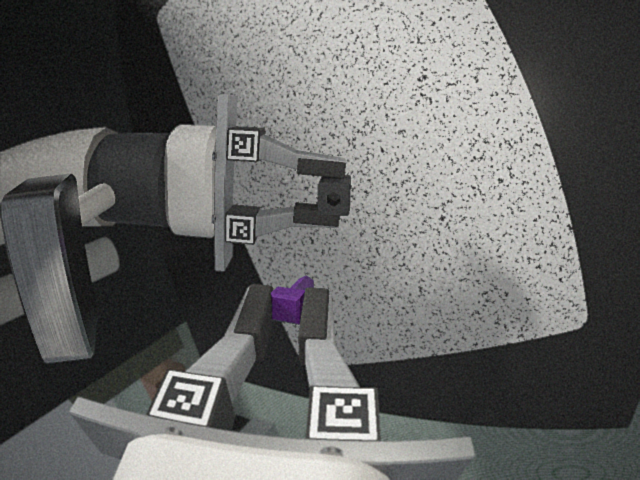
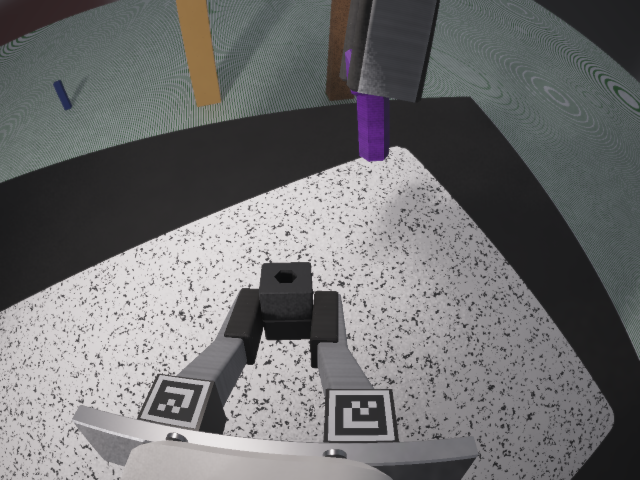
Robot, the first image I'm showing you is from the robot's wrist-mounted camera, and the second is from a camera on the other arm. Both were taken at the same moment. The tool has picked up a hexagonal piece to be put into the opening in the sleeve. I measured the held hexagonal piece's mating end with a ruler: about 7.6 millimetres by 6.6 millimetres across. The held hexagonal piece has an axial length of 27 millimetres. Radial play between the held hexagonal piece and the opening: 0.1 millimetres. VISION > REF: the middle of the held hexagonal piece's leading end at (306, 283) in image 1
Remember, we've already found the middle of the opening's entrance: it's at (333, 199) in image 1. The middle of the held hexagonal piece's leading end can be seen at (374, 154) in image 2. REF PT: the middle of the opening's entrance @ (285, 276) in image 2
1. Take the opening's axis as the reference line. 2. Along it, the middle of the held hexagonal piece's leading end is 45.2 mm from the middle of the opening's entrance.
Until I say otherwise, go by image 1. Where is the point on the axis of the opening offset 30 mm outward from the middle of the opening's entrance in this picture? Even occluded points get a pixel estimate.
(328, 217)
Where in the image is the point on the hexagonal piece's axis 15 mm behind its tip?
(294, 297)
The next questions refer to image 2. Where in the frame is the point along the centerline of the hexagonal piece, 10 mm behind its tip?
(373, 118)
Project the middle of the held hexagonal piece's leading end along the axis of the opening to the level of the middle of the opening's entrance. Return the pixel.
(361, 290)
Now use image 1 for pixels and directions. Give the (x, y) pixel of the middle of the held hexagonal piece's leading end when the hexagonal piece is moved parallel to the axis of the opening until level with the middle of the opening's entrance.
(318, 243)
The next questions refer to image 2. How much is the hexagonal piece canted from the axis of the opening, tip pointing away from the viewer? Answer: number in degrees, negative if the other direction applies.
+10
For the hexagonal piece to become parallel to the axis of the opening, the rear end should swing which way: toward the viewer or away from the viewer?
Away
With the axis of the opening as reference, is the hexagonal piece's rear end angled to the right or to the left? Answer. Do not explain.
Left
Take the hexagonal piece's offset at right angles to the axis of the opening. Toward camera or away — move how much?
6.3 mm away from the camera.
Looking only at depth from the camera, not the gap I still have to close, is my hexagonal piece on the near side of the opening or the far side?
It's on the near side.
